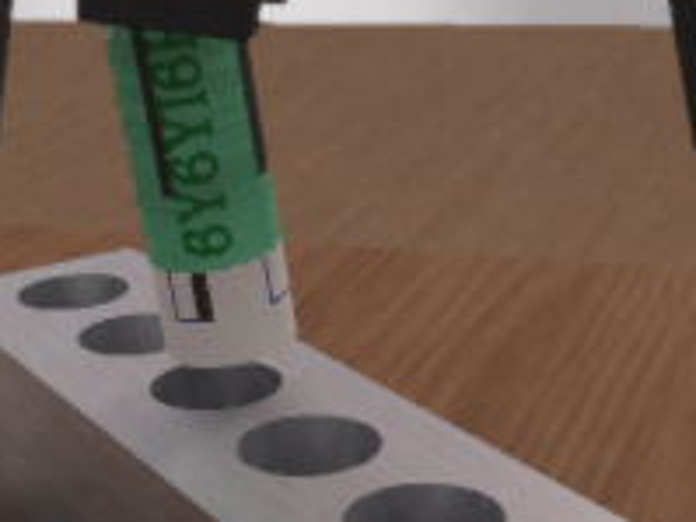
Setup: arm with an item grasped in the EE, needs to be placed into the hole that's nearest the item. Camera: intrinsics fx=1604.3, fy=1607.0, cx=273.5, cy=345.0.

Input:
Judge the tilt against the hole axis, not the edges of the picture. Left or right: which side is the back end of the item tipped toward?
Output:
Left
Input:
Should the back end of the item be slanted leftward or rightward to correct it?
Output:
It should be slanted rightward.
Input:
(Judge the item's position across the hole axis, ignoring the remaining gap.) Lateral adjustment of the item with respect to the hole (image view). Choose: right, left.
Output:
Left
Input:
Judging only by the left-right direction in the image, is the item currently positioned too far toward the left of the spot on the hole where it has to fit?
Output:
No
